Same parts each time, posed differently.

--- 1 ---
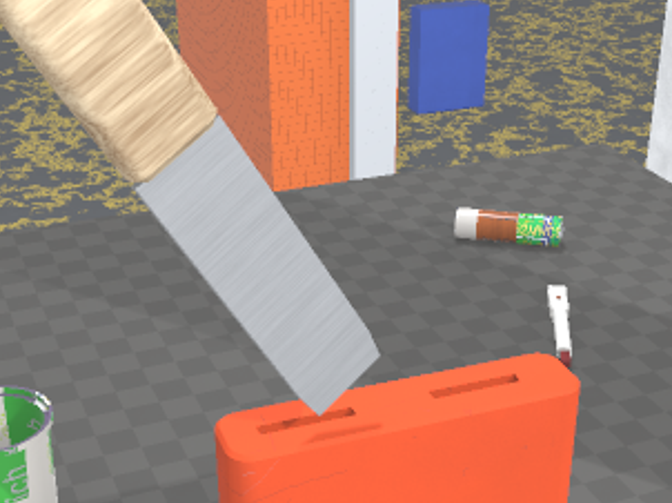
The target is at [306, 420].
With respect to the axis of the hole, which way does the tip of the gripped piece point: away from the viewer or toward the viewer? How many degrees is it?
12° away
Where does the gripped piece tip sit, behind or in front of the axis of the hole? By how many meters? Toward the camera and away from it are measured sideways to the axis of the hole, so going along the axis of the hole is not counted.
0.0017 m behind
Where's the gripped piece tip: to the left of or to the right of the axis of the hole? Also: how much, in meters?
0.0101 m right
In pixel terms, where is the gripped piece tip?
[348, 384]
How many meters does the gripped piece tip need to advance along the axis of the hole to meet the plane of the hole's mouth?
0.0089 m

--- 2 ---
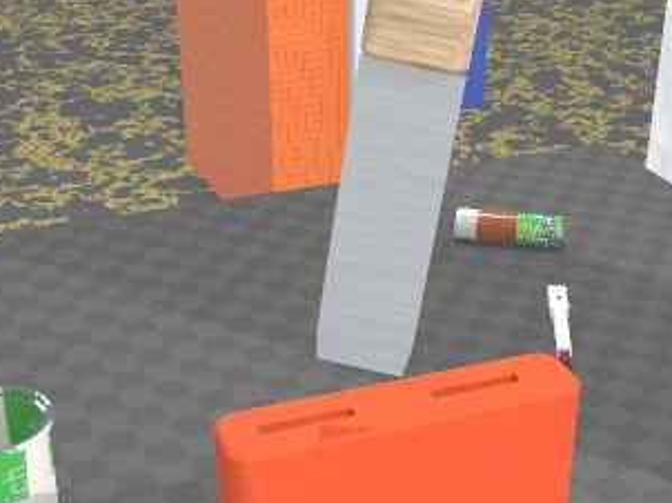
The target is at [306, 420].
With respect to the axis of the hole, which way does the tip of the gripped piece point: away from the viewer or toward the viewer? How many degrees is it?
0°
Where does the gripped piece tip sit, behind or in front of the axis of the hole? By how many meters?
0.0041 m behind
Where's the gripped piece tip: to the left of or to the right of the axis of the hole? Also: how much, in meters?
0.0128 m right
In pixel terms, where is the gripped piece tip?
[359, 366]
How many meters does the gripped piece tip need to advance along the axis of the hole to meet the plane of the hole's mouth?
0.0125 m

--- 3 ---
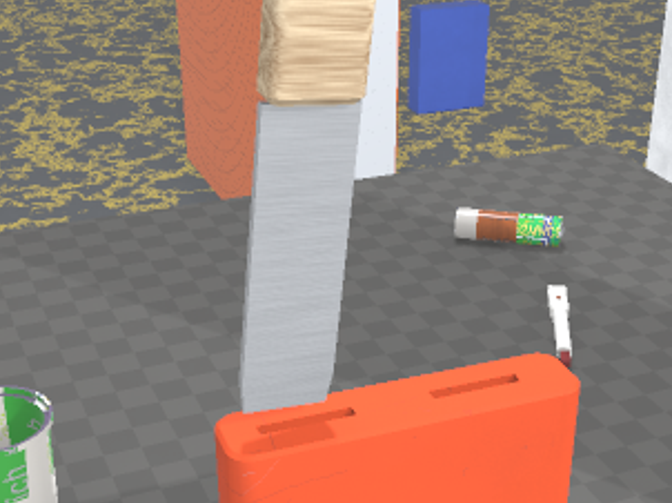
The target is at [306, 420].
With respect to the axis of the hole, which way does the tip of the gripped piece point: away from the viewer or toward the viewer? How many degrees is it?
2° toward
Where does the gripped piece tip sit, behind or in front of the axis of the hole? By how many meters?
0.0013 m in front
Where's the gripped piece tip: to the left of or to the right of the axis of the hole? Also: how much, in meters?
0.0052 m left
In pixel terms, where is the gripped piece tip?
[284, 406]
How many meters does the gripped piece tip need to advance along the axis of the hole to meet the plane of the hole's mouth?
0.0051 m

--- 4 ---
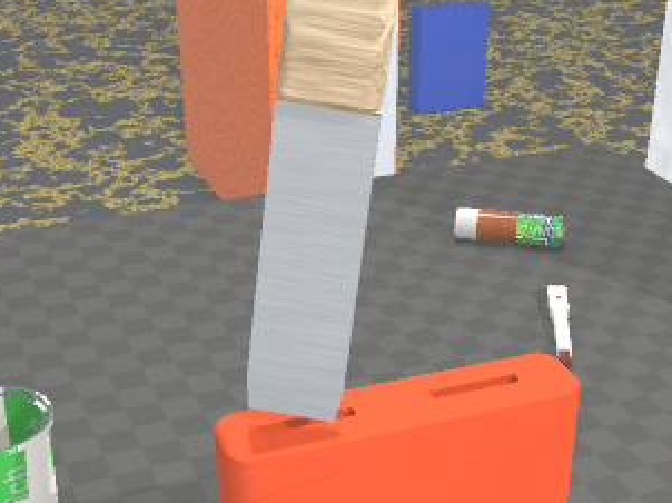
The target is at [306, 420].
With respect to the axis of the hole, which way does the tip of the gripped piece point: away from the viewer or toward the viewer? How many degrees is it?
6° toward
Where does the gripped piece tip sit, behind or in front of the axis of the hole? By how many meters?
0.0012 m in front
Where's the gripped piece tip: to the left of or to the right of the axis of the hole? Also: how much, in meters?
0.0035 m left
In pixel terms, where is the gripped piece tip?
[291, 414]
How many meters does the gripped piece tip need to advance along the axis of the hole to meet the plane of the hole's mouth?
0.0027 m

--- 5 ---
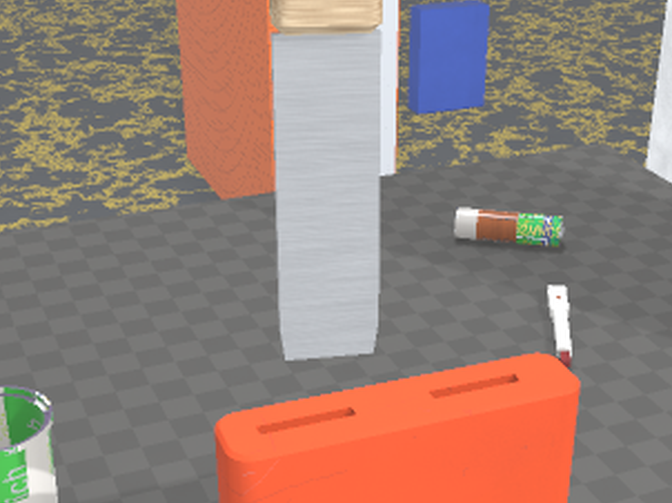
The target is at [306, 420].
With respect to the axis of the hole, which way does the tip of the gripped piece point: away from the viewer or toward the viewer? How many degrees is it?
5° toward
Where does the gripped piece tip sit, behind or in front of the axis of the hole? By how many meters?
0.0008 m in front
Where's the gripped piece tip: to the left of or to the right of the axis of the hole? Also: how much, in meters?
0.0056 m right
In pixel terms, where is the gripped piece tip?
[329, 355]
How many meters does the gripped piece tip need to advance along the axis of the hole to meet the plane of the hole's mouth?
0.0183 m

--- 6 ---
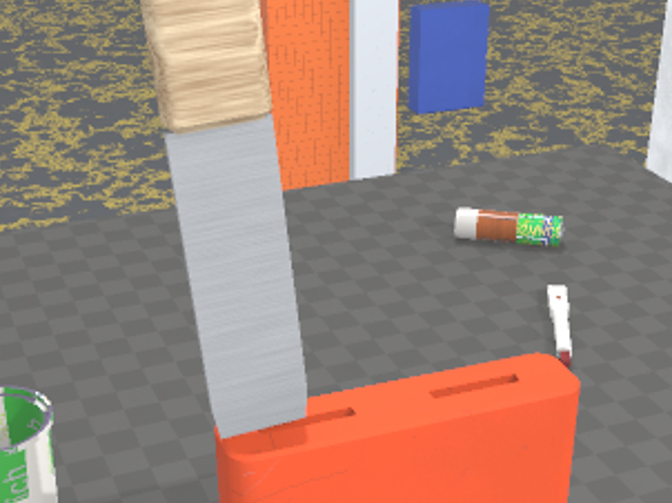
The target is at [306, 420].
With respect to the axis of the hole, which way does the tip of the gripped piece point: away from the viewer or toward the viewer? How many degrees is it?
3° toward
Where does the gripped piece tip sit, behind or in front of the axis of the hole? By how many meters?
0.0035 m in front
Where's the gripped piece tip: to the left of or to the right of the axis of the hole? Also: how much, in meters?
0.0102 m left
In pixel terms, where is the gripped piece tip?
[263, 427]
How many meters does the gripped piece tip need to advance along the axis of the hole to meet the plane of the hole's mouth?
0.0010 m

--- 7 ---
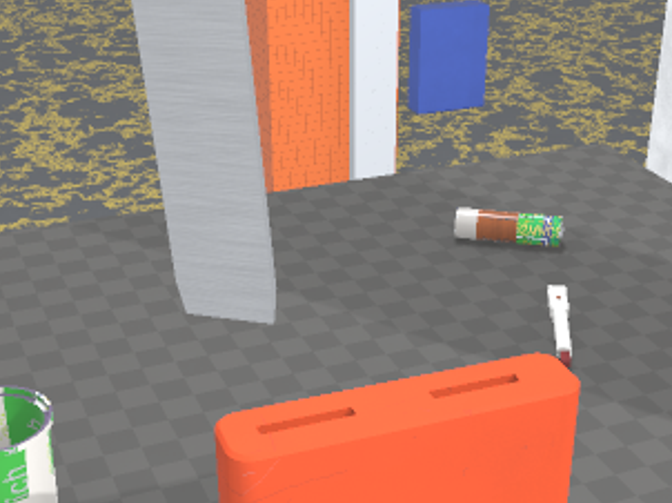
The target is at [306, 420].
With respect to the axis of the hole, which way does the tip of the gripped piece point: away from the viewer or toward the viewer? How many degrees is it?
1° away
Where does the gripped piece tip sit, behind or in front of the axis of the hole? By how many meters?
0.0065 m in front
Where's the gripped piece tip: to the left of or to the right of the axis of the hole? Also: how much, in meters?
0.0165 m left
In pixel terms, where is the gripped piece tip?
[230, 317]
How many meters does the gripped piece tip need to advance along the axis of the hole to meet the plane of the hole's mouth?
0.0323 m

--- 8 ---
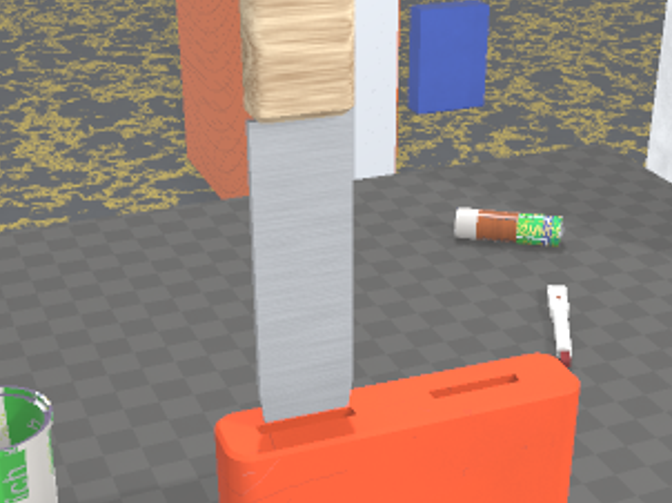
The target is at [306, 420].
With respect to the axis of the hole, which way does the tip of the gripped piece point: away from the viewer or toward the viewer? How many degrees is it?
0°
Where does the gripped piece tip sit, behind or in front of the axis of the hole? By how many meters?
0.0000 m
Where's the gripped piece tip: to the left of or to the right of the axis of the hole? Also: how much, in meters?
0.0000 m
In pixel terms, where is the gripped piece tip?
[306, 413]
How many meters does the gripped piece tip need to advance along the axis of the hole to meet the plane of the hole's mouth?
0.0021 m
